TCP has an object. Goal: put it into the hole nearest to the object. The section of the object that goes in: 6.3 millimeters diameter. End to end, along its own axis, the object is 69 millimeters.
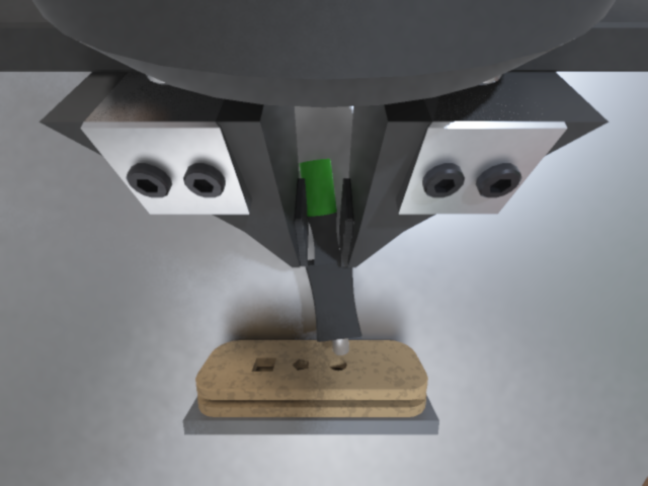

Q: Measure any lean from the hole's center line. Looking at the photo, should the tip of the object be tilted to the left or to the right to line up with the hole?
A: To the left.
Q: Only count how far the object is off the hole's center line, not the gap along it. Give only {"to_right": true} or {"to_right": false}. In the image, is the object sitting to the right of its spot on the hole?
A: {"to_right": true}
